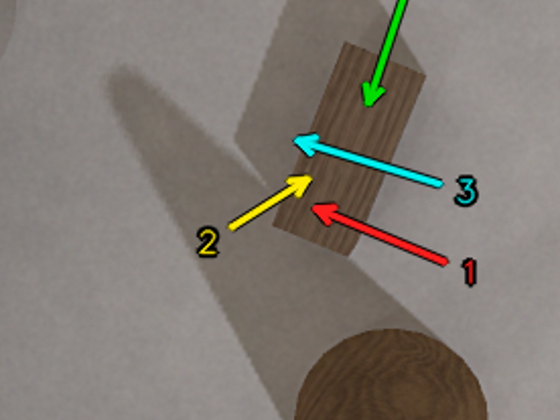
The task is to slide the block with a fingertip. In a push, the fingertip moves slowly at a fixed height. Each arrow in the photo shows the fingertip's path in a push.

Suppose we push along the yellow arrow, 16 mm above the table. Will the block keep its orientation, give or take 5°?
No.
